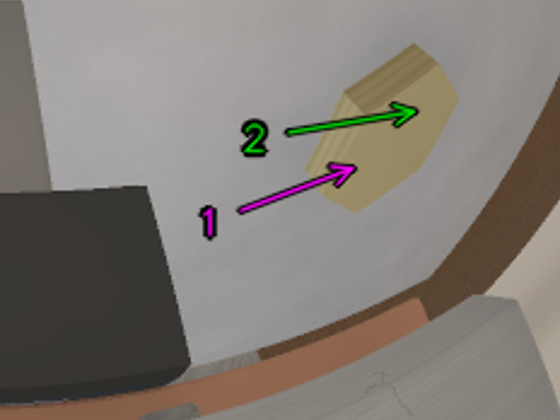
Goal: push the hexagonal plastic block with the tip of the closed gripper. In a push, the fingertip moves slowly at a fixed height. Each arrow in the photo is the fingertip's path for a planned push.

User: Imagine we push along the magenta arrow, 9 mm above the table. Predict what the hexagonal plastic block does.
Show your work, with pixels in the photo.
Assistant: The push goes from [240, 210] to [352, 168].
In the photo, it goes mostly right.
The center of mass is at [386, 134]. Projected to the push's height, it's at [389, 137].
The push's line passes below the center of mass.
Pushing right, below the center of mass, turns it counterclockwise.
Answer: It slides, and turns counterclockwise by about 15° (seen from above).
